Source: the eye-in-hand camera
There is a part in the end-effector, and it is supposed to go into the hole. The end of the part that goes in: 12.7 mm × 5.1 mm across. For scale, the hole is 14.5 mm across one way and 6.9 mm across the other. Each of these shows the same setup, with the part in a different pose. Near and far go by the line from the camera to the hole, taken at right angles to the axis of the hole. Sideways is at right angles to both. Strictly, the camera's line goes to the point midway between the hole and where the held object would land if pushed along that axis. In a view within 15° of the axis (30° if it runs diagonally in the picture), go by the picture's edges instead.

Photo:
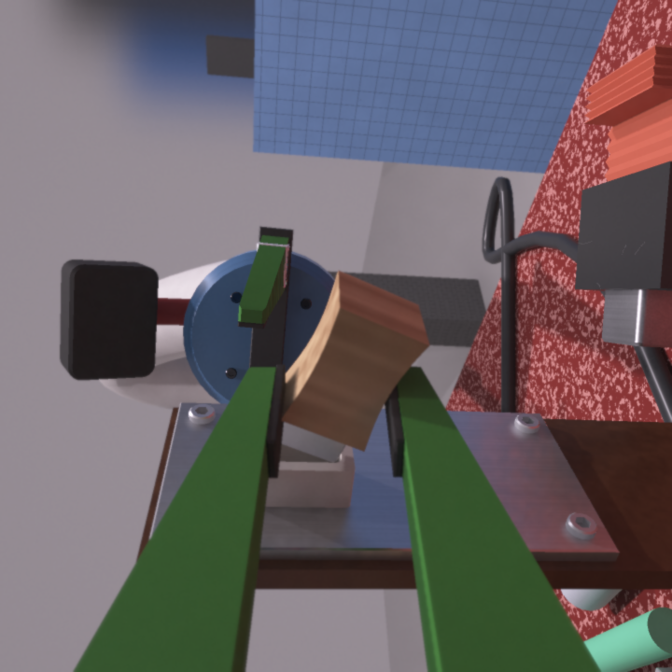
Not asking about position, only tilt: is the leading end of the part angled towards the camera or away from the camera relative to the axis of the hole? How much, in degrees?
2 deg towards
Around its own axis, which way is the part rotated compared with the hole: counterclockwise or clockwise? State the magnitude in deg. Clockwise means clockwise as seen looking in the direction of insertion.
4 deg clockwise
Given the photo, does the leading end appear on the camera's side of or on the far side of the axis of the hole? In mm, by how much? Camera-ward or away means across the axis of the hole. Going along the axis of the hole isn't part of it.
2 mm to the camera's side
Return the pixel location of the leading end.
(305, 444)
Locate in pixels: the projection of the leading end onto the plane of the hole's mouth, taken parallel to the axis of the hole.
(304, 456)
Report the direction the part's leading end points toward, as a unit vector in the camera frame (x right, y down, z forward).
[-0.43, 0.80, 0.43]

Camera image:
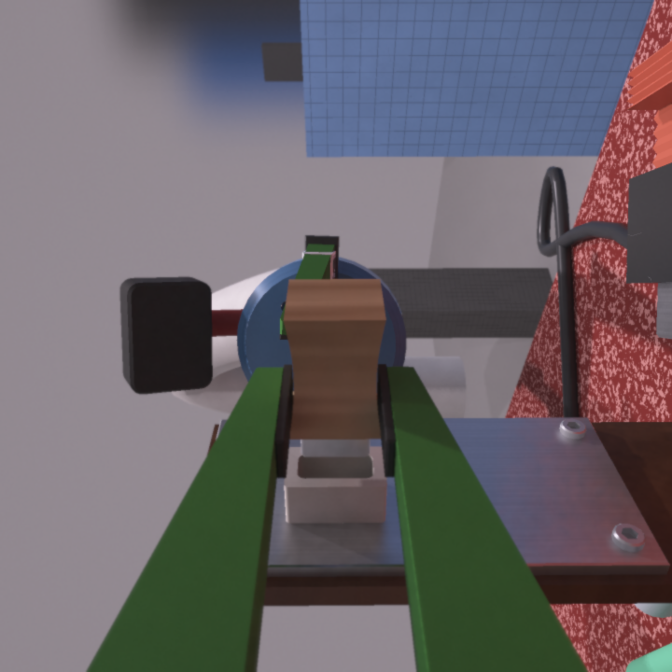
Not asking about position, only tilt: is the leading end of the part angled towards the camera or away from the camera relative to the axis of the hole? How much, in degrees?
0 deg
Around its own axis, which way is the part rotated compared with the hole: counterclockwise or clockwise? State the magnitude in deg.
0 deg
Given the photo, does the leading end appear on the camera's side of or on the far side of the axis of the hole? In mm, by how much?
0 mm
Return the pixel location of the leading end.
(335, 448)
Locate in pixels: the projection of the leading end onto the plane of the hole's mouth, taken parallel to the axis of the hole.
(335, 466)
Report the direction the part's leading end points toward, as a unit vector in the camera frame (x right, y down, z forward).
[0.00, 0.86, 0.50]

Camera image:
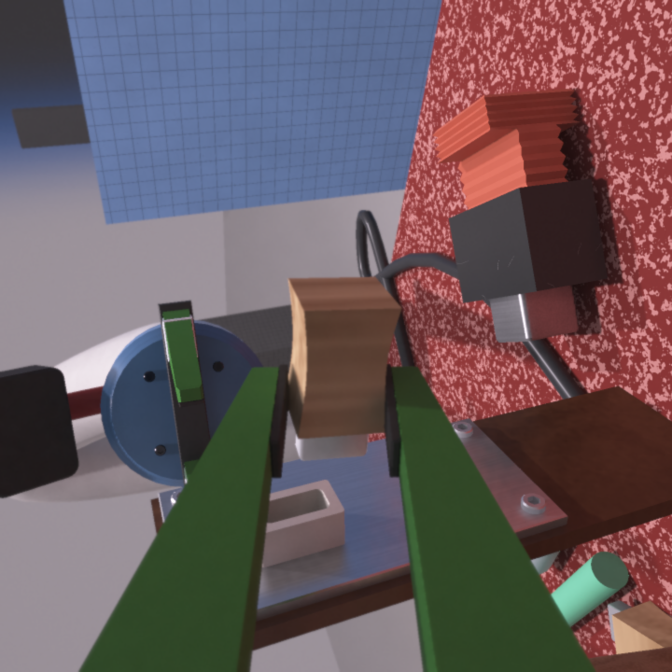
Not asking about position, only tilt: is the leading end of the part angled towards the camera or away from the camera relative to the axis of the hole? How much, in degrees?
2 deg towards
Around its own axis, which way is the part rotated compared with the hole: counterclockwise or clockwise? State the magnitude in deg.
7 deg clockwise
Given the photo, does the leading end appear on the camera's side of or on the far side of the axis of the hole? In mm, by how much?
10 mm to the camera's side
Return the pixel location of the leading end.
(330, 450)
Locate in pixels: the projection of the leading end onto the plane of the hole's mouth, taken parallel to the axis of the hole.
(334, 537)
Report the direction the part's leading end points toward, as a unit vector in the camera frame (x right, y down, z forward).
[-0.07, 0.91, 0.41]

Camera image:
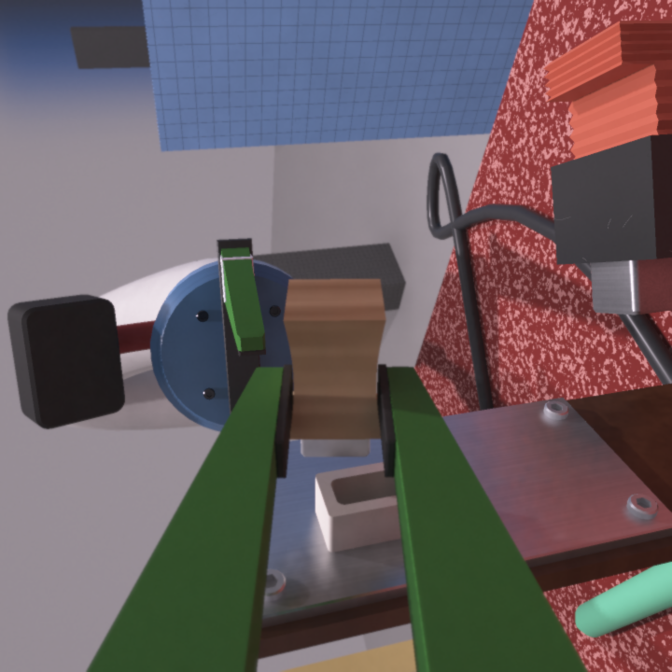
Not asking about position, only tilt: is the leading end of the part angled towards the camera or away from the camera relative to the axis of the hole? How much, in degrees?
1 deg towards
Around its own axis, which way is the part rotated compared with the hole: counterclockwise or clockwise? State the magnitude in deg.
15 deg clockwise
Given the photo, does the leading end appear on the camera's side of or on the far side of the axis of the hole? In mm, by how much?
4 mm to the far side
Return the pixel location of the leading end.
(335, 448)
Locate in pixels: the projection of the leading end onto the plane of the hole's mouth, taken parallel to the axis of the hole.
(335, 470)
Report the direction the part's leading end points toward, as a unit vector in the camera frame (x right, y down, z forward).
[0.00, 0.86, 0.50]

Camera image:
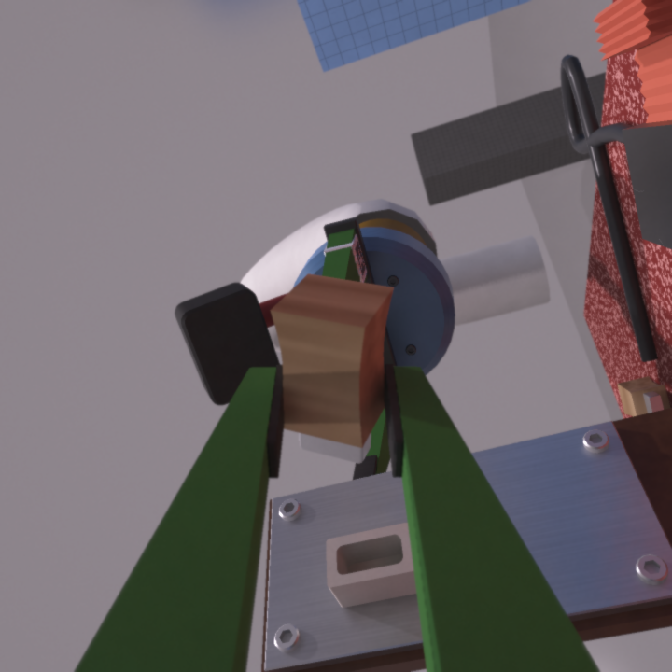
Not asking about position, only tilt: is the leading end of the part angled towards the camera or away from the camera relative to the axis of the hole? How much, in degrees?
4 deg towards
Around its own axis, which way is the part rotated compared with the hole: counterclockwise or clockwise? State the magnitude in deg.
22 deg clockwise
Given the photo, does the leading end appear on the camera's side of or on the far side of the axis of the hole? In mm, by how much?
4 mm to the far side
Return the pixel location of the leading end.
(335, 448)
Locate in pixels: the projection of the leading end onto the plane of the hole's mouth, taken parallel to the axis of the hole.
(377, 532)
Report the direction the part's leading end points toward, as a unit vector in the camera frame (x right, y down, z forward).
[0.00, 0.86, 0.50]

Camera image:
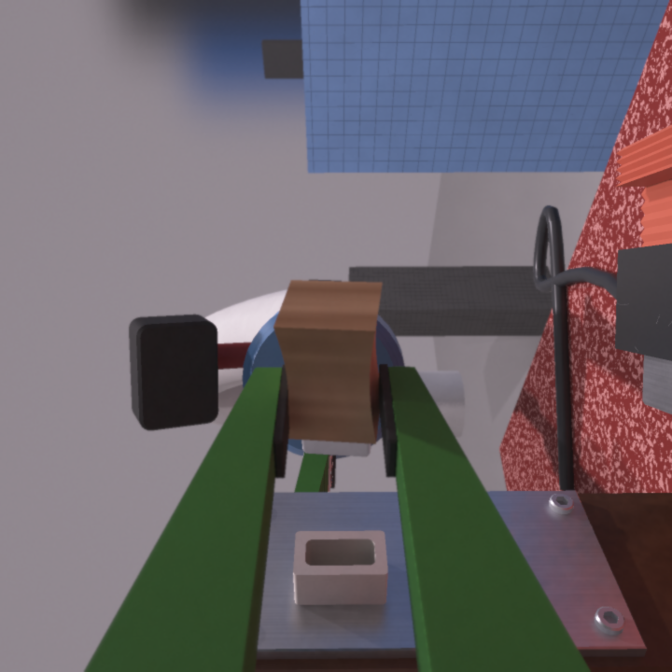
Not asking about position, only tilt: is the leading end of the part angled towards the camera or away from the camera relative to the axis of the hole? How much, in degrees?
3 deg away
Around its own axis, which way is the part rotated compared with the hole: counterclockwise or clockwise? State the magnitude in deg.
8 deg clockwise
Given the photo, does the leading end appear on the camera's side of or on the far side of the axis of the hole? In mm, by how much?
2 mm to the far side
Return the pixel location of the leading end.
(337, 446)
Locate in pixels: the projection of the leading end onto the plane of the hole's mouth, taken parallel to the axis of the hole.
(337, 544)
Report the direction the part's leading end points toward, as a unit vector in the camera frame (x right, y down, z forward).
[0.04, 0.83, 0.56]
